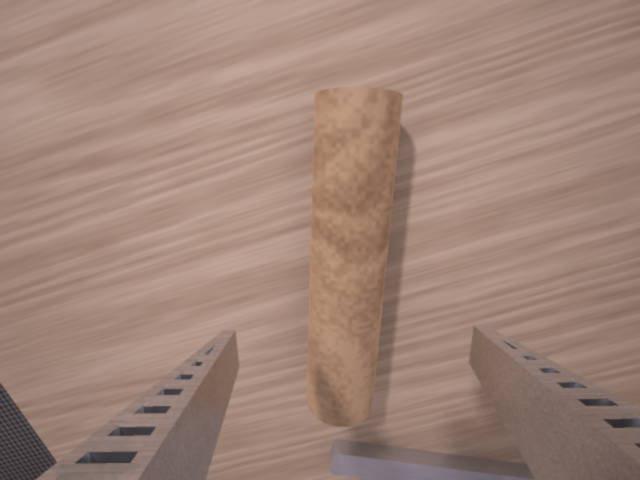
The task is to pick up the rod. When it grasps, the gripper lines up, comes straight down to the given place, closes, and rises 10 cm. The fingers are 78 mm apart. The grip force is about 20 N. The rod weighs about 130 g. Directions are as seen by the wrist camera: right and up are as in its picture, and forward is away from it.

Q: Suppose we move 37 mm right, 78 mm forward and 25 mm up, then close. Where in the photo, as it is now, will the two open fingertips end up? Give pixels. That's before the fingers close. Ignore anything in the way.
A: (336, 259) and (469, 256)

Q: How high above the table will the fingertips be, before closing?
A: 7 mm

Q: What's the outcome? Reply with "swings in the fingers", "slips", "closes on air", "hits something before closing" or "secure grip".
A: hits something before closing
